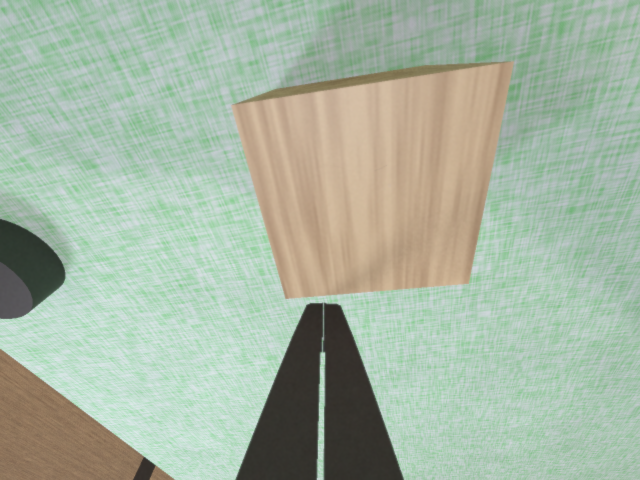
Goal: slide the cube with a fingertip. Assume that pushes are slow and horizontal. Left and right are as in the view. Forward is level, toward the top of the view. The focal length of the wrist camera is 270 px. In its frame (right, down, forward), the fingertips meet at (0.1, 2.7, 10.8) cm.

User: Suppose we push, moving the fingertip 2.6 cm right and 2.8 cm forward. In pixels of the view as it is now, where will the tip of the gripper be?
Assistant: (400, 250)

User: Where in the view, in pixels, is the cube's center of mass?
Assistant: (359, 174)

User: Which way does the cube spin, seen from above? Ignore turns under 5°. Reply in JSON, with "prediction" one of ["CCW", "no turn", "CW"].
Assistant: {"prediction": "CCW"}

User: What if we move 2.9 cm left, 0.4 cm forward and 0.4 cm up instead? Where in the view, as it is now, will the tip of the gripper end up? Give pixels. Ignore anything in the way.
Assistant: (247, 306)

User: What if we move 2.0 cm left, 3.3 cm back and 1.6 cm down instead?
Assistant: (285, 328)

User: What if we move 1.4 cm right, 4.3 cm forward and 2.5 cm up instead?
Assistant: (383, 258)

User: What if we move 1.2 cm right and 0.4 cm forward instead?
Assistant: (353, 300)

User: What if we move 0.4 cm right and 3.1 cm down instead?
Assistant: (332, 261)

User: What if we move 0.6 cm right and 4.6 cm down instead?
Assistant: (335, 244)

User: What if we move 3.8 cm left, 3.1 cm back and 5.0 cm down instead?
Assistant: (263, 281)

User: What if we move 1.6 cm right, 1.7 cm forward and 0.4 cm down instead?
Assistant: (366, 268)
